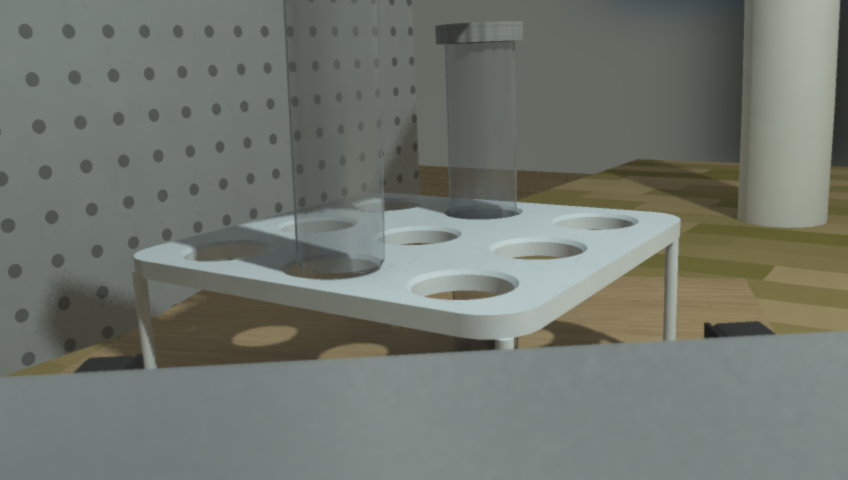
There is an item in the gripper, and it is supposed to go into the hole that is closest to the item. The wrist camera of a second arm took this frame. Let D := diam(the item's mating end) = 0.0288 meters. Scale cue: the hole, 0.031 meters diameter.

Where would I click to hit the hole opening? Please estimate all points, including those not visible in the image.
(332, 265)

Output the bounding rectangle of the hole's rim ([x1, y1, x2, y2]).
[285, 254, 378, 277]

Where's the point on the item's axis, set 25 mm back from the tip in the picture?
(338, 187)

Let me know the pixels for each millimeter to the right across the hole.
3.0

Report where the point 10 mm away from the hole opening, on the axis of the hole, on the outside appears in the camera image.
(330, 235)

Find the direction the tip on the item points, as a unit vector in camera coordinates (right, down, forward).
[0.01, 0.96, 0.27]

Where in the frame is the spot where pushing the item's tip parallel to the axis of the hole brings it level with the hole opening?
(341, 269)

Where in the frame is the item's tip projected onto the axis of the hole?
(331, 258)

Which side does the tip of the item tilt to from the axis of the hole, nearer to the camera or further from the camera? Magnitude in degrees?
3° further

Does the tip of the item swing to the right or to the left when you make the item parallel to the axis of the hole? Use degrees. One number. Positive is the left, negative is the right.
-1

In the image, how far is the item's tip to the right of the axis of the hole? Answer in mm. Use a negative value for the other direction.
3.0

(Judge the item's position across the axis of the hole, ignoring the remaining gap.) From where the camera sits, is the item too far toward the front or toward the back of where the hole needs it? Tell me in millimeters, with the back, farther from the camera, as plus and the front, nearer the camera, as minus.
-6.3 mm

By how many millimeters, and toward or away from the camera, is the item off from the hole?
6.3 mm toward the camera.

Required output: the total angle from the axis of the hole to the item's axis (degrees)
3
